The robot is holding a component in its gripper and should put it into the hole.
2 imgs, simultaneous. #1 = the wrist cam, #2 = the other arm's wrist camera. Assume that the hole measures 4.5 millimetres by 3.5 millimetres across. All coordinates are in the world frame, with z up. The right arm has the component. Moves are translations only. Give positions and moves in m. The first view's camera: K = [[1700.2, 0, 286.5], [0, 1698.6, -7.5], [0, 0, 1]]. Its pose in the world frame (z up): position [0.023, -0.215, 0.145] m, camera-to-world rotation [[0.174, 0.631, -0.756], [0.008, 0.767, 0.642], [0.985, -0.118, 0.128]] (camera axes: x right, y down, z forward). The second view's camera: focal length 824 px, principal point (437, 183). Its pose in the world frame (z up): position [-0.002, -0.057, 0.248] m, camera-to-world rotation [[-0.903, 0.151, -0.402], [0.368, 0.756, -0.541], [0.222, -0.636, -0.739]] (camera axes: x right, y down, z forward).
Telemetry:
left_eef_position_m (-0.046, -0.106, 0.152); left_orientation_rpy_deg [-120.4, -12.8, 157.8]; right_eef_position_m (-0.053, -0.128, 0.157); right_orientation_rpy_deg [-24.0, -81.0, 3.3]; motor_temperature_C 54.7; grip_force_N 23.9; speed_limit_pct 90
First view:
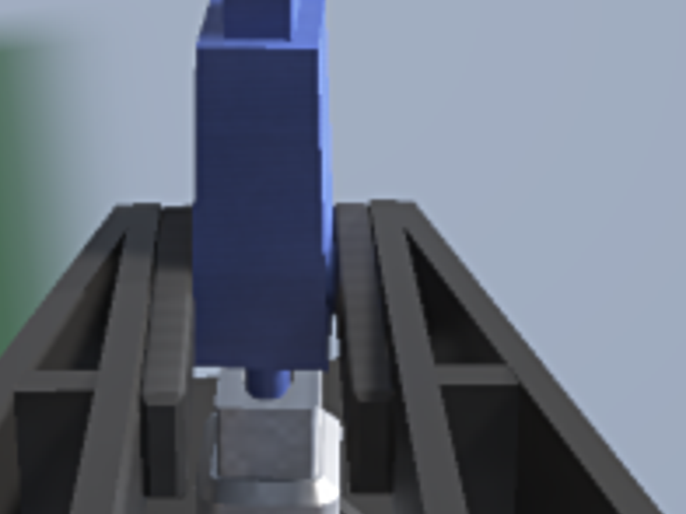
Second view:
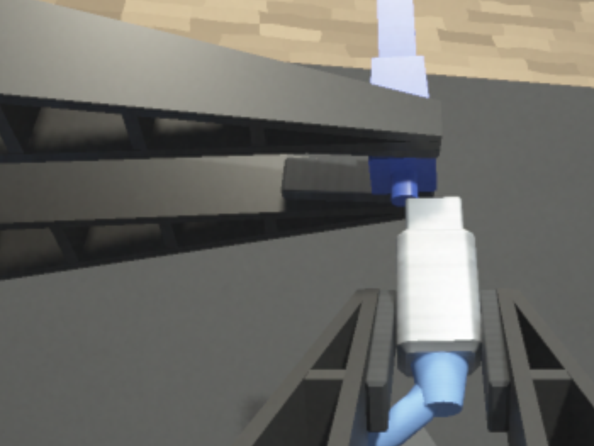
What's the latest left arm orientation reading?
[-120.4, -12.8, 157.8]
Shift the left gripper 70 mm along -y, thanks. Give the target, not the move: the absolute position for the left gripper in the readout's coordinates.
(-0.046, -0.176, 0.152)
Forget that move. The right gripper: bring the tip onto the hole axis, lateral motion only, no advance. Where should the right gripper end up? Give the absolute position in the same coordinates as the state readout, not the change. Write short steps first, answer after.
Now at (-0.053, -0.128, 0.157)
Move by (-0.004, 0.001, 0.001)
x: -0.053 - 0.004 = -0.057
y: -0.128 + 0.001 = -0.127
z: 0.157 + 0.001 = 0.158
Answer: (-0.057, -0.127, 0.158)
